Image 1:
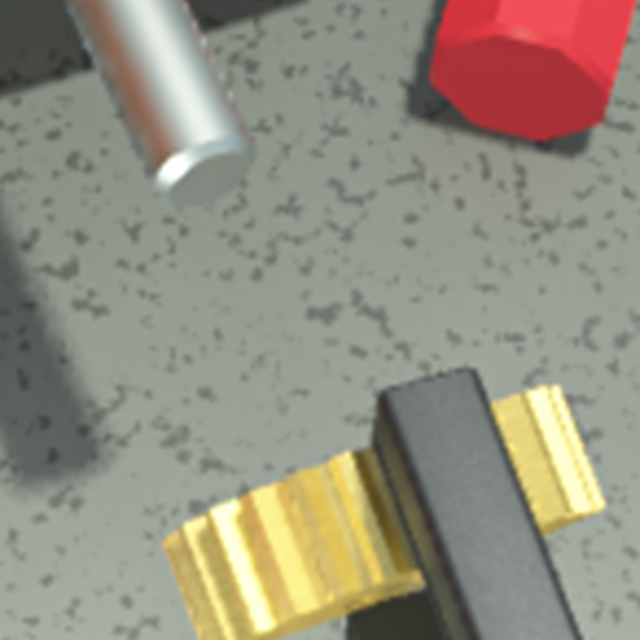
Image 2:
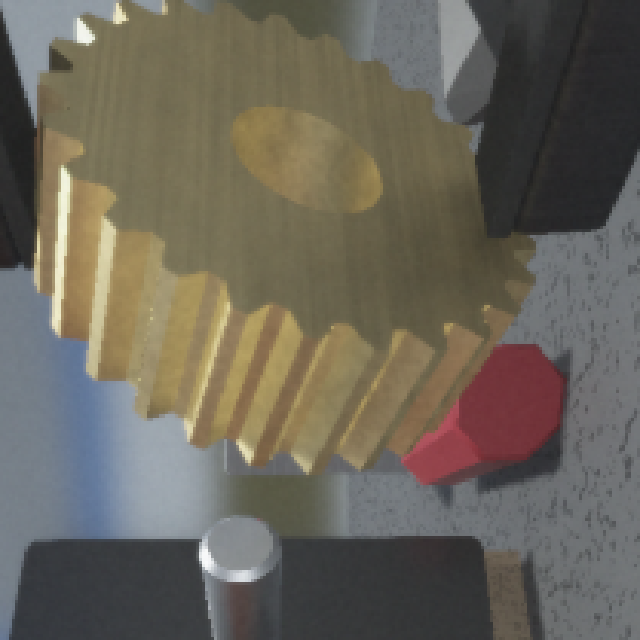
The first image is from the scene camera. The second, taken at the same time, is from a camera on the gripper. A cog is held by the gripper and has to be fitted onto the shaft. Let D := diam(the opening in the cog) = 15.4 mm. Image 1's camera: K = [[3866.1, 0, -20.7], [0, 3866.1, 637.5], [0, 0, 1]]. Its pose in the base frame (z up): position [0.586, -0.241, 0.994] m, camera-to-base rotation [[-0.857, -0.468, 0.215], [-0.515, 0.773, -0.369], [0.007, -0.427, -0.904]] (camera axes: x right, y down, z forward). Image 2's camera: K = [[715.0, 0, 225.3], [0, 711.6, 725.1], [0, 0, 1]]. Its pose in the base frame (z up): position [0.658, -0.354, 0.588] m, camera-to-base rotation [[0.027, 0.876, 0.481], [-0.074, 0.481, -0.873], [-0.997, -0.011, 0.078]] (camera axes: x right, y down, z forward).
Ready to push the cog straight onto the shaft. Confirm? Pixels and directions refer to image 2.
No. Swing the cog's tail end 19° left, pivoting on its leading end. Shift the cog 4 mm left and 2 mm toward the camera. Then slide it straight on.
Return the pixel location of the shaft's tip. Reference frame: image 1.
[209, 179]
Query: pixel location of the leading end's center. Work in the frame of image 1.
[359, 466]
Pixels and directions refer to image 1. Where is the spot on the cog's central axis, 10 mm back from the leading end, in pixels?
[390, 545]
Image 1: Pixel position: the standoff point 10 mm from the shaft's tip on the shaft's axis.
[241, 246]
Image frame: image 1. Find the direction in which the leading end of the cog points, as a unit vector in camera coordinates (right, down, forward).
[-0.35, -0.93, 0.07]
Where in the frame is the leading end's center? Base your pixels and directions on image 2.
[259, 300]
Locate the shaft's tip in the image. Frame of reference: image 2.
[239, 543]
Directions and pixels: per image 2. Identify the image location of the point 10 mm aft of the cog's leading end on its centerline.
[290, 209]
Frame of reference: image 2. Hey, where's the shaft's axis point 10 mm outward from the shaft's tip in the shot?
[236, 502]
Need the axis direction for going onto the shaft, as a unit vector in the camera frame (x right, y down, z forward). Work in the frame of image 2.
[0.07, 0.39, 0.92]
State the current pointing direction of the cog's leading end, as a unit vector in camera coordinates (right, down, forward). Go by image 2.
[-0.27, 0.39, 0.88]
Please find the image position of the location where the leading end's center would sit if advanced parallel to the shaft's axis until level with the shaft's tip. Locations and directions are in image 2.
[265, 529]
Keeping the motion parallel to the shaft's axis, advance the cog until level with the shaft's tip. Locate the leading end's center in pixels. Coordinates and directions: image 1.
[228, 191]
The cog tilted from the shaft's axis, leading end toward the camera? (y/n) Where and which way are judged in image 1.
Yes
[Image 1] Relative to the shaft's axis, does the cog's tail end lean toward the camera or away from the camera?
Away
